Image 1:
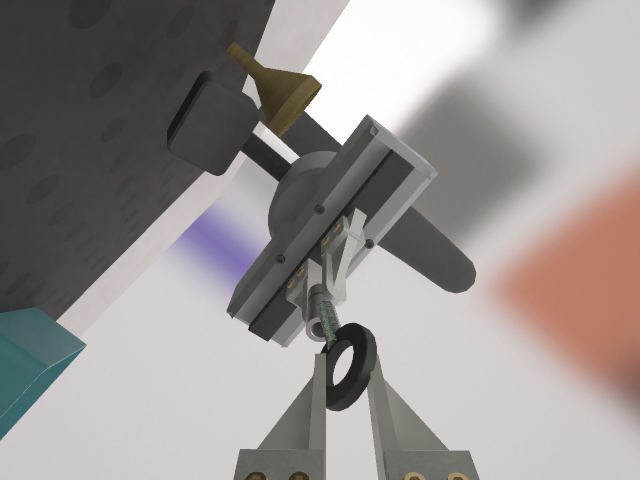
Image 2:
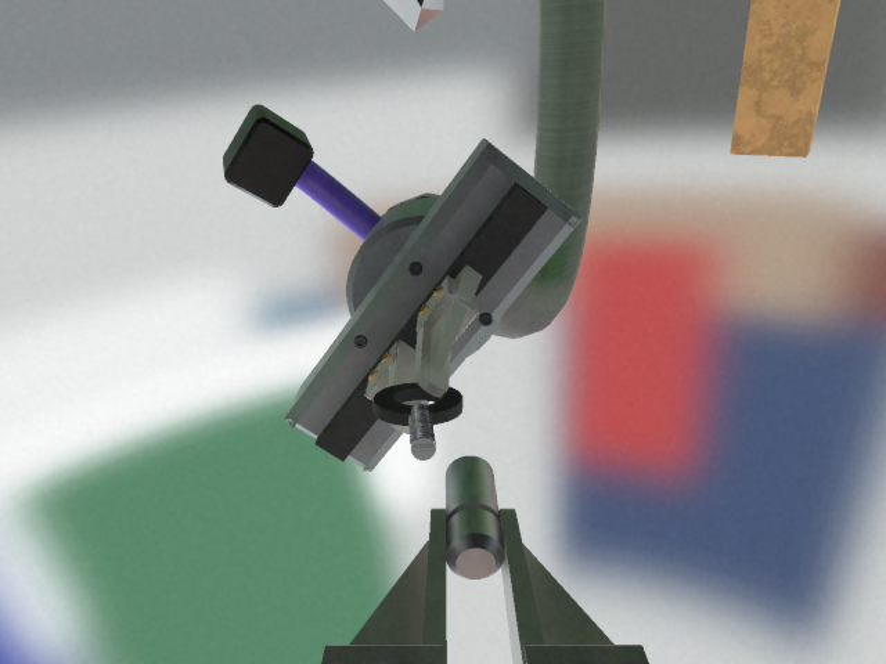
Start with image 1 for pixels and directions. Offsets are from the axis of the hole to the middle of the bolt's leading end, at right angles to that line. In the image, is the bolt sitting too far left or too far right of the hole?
Right
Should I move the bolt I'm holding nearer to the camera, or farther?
I should move it farther.
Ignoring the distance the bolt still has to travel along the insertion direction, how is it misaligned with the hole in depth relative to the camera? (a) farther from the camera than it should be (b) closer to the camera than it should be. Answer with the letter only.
b
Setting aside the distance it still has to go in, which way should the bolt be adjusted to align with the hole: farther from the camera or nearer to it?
Farther
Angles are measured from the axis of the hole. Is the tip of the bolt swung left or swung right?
It's swung left.
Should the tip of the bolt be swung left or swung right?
It should be swung right.
